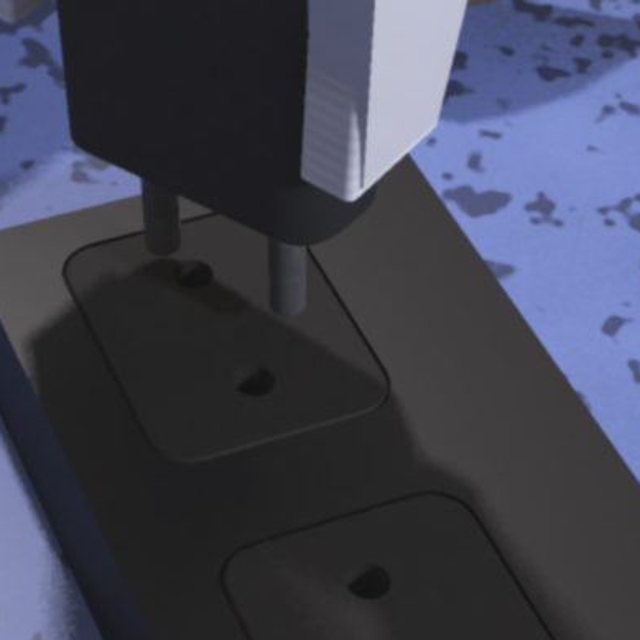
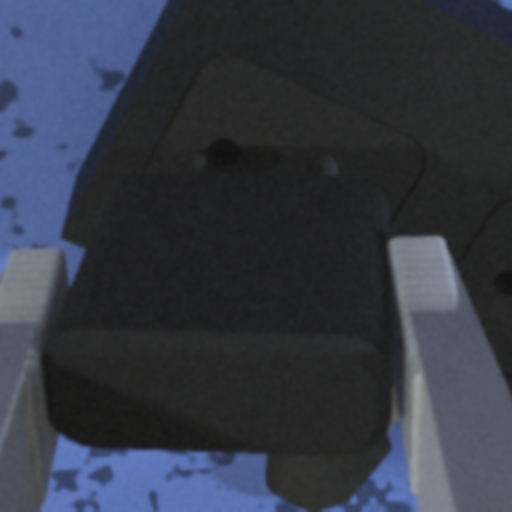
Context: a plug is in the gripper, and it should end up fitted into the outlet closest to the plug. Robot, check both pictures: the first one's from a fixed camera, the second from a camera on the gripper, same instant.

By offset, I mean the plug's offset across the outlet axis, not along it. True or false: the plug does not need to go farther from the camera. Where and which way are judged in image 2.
False
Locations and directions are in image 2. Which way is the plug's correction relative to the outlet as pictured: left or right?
Right
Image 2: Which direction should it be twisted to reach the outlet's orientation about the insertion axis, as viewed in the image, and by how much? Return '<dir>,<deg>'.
clockwise,29
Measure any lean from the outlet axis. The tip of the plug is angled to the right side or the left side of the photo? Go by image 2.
It is angled to the right side.
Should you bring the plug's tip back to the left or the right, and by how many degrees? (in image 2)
The left, 6°
